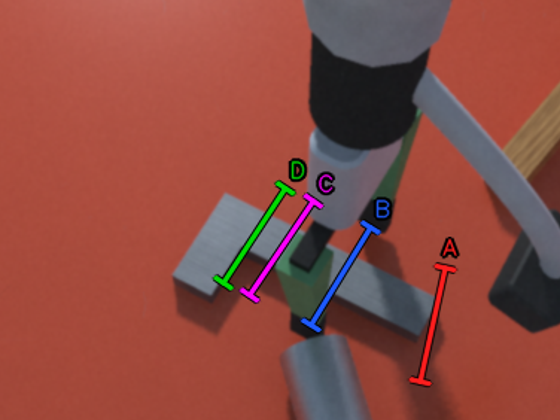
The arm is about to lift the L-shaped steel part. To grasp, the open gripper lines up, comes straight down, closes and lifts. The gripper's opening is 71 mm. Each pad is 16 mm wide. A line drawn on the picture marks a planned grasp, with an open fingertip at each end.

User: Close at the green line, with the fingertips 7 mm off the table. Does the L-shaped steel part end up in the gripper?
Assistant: No.
